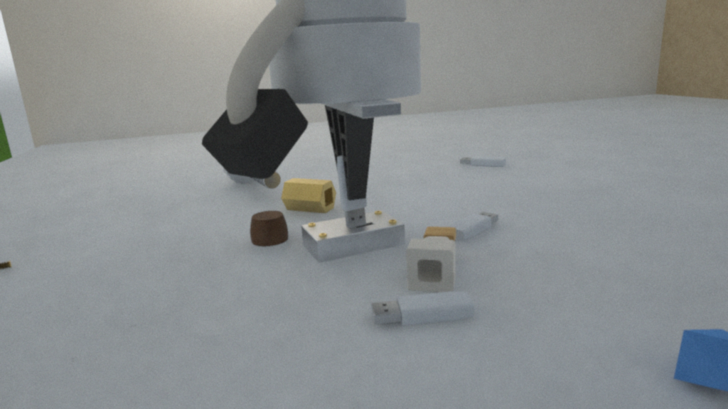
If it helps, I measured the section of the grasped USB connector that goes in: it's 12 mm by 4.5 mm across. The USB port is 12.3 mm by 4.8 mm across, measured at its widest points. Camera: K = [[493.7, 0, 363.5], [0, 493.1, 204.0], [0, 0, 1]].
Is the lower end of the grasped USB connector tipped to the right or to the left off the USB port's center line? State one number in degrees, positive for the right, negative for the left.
2
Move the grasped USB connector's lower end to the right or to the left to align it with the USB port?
Right
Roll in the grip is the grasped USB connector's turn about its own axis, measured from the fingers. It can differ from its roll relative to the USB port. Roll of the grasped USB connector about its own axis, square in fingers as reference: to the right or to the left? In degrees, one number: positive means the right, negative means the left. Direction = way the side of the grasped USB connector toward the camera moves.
7
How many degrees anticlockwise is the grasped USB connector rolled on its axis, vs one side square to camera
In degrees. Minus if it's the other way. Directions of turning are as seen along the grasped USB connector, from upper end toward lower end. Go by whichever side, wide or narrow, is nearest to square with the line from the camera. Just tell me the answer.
21
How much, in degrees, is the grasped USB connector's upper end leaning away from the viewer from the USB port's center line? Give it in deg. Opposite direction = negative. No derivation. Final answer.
-1
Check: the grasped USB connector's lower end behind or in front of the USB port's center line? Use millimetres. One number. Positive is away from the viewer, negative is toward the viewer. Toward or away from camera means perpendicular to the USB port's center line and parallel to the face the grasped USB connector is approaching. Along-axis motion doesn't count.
-1.6
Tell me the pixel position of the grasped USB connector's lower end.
(356, 225)
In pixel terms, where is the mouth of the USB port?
(364, 224)
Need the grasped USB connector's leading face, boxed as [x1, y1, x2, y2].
[346, 222, 366, 228]
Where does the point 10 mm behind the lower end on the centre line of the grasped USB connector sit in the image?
(354, 210)
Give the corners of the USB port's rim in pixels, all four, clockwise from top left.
(353, 225), (371, 222), (374, 224), (356, 227)
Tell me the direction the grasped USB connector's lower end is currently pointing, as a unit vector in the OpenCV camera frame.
[0.09, 0.95, 0.30]
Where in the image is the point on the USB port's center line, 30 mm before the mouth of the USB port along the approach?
(361, 178)
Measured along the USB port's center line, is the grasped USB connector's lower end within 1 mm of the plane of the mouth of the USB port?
Yes
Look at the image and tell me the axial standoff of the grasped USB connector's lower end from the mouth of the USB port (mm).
0.4 mm
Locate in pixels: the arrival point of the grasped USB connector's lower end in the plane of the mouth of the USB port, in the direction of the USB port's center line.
(356, 226)
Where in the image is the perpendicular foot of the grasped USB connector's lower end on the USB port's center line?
(364, 224)
